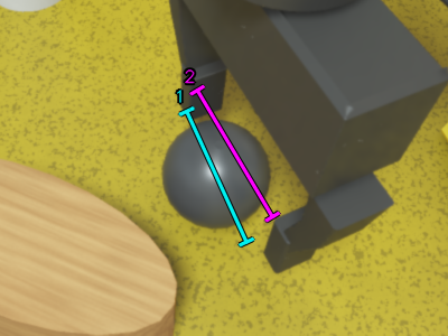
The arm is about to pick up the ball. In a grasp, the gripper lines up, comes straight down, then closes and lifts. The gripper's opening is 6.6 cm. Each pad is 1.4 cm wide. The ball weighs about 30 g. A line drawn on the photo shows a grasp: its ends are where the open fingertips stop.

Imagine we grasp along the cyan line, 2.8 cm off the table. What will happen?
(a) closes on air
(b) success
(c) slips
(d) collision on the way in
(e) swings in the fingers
b
